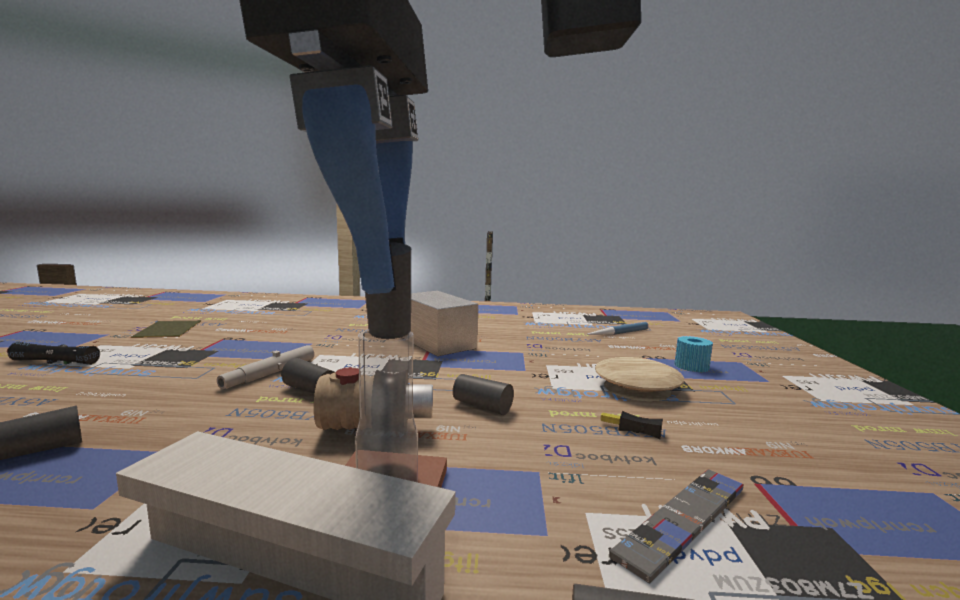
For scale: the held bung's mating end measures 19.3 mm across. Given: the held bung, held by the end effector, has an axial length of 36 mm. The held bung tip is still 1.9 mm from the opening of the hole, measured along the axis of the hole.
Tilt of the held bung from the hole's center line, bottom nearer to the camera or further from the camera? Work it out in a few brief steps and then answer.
If it were straight, the held bung would be seen about 74° from end-on
It's seen about 64° from end-on
Its back end leans 74 - 64 = 10° nearer to the camera, so its bottom points further from the camera
Answer: further
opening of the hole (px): [385, 333]
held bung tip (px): [389, 329]
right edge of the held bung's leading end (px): [411, 328]
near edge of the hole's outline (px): [385, 340]
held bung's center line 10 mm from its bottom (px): [389, 308]
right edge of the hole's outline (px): [408, 333]
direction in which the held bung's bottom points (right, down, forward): [-0.03, 0.93, 0.38]
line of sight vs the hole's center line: 74°
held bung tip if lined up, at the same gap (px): [385, 329]
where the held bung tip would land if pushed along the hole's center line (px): [390, 333]
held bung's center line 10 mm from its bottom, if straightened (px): [389, 307]
